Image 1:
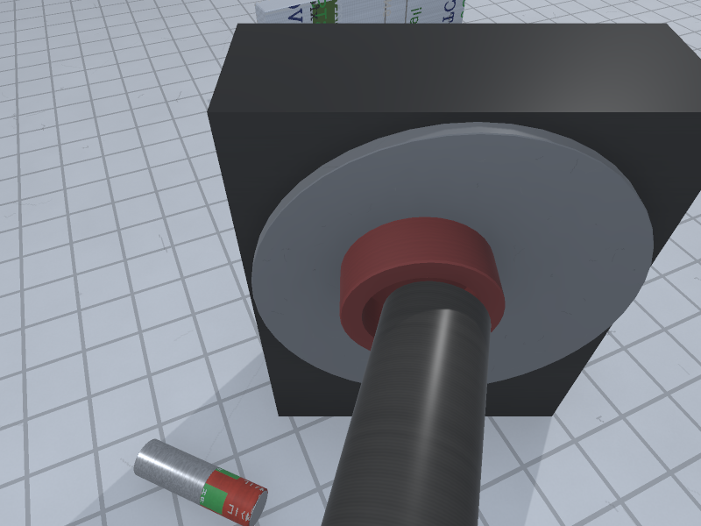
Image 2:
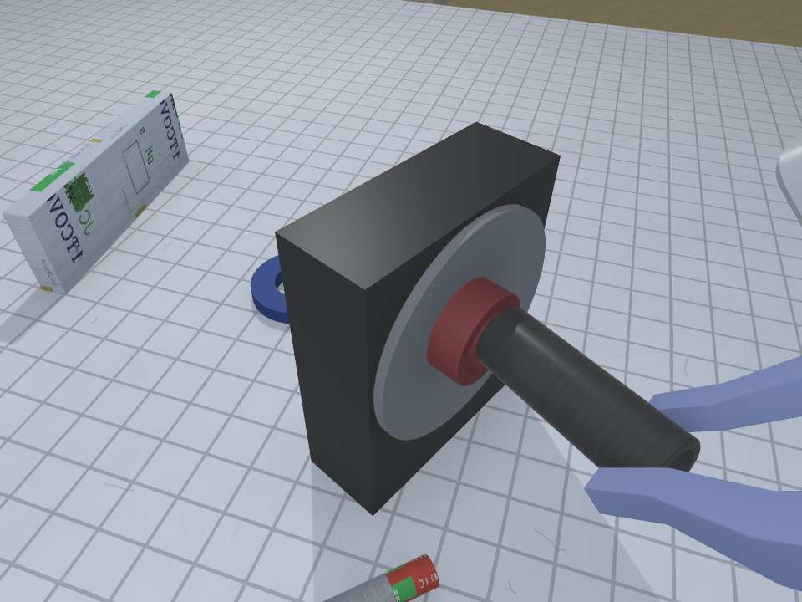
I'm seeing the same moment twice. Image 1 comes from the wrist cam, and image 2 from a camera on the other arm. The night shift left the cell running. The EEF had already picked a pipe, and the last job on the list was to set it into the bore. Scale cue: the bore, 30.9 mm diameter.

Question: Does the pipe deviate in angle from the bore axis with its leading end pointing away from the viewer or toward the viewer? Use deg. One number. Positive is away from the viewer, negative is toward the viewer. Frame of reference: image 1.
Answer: 8

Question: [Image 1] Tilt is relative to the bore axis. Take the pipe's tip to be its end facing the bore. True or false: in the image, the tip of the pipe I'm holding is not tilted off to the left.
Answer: True

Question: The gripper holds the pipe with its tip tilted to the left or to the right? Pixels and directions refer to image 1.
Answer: The tip is tilted to the right.

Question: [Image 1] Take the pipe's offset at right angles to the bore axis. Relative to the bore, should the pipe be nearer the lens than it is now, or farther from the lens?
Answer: Farther

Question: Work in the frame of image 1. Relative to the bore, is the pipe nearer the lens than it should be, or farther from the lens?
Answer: Nearer
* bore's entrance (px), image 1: (421, 316)
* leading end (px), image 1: (435, 320)
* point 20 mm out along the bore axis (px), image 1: (429, 386)
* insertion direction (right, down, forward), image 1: [0.00, -0.74, 0.67]
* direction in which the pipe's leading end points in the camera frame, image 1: [0.25, -0.65, 0.72]
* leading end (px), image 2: (502, 336)
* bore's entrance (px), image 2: (489, 341)
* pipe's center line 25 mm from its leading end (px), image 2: (547, 373)
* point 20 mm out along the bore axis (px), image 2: (532, 367)
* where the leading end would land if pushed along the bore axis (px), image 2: (494, 331)
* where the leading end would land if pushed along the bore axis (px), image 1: (433, 308)
